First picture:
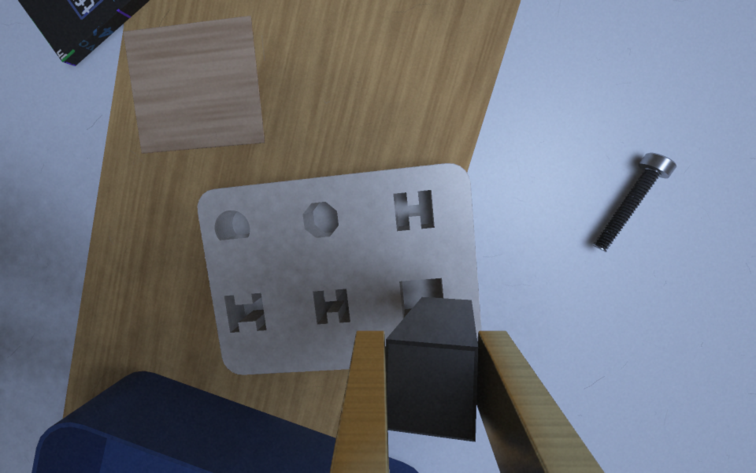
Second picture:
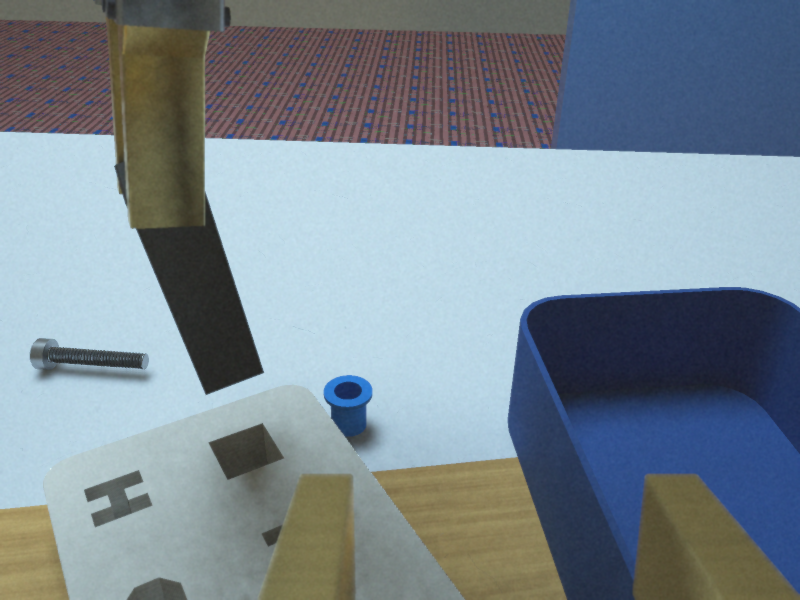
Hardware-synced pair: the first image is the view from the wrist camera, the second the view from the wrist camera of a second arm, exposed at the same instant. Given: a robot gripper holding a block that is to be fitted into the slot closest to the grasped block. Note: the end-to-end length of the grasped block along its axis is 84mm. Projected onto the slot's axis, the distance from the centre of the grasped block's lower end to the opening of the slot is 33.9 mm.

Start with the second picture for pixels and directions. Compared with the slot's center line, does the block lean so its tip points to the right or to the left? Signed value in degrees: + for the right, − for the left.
8
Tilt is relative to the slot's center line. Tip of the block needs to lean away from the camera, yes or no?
No
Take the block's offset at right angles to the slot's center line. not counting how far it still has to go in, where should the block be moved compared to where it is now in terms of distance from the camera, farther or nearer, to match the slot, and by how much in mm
nearer, 10 mm
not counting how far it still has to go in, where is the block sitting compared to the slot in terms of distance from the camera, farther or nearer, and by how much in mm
farther, 10 mm
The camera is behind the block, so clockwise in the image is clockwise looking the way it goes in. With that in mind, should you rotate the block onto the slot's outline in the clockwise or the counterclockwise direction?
Rotate it in the counterclockwise direction.
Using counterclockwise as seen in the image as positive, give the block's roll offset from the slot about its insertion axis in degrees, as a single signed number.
-7
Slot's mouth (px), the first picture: x=422, y=300
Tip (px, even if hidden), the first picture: x=445, y=322
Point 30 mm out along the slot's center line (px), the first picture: x=423, y=320
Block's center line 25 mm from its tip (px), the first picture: x=442, y=335
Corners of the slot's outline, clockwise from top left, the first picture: x=399, y=281, x=441, y=277, x=445, y=318, x=403, y=321
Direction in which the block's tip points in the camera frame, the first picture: [0.21, 0.03, 0.98]
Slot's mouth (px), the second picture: x=245, y=450
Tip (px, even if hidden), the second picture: x=228, y=365
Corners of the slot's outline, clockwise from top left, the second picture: x=208, y=442, x=262, y=423, x=284, y=458, x=227, y=480
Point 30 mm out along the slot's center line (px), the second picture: x=237, y=389
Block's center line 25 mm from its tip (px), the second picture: x=210, y=316
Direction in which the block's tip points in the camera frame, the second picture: [0.09, 0.73, 0.68]
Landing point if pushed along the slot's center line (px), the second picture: x=238, y=434
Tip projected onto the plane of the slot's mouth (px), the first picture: x=441, y=299
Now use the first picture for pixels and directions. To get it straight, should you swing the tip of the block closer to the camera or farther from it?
closer
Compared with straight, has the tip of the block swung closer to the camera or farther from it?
farther
